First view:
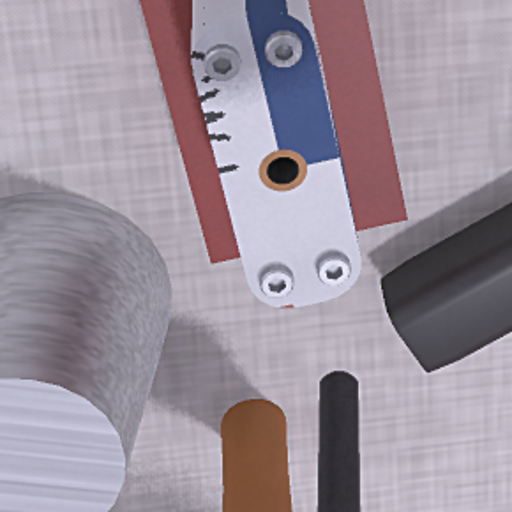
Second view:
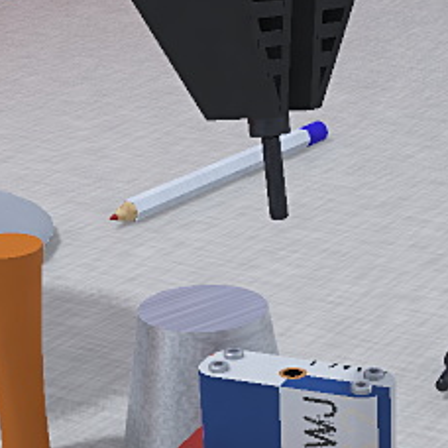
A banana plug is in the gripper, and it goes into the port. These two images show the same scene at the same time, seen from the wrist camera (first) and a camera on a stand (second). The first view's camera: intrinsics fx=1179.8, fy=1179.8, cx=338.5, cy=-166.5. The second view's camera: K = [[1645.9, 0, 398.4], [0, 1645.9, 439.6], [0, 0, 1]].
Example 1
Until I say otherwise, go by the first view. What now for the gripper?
Tilt the banana plug's back end 6.8° right and 8.8° towards the camera, pivoting on its tip. Shift the banana plug 3 mm left. Then push it straight in.

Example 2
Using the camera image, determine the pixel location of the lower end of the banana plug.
(338, 379)

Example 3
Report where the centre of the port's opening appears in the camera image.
(283, 170)

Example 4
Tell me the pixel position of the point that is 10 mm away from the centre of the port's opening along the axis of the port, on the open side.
(287, 217)

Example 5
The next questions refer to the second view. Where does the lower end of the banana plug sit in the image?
(279, 219)

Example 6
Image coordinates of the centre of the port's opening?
(292, 373)

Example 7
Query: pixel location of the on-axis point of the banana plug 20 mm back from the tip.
(269, 124)

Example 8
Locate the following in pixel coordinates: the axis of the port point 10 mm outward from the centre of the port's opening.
(291, 332)

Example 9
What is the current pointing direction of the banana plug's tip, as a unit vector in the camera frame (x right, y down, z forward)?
[0.09, 0.96, 0.28]

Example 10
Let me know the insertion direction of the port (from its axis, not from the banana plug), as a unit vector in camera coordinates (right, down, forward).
[0.00, 0.90, 0.44]

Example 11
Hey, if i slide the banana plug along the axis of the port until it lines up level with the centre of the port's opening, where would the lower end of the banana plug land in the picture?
(285, 378)

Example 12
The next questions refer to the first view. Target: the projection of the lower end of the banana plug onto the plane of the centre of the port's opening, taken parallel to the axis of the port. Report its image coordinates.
(309, 167)
